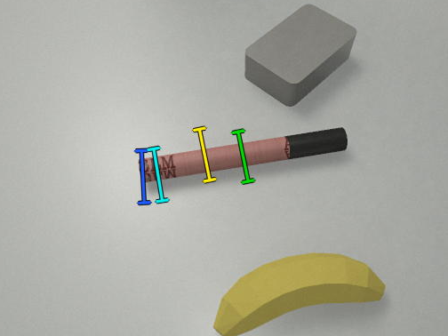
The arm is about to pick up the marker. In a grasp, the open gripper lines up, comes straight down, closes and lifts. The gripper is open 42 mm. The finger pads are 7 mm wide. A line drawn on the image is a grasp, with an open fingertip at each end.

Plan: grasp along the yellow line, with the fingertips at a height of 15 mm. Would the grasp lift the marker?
No.
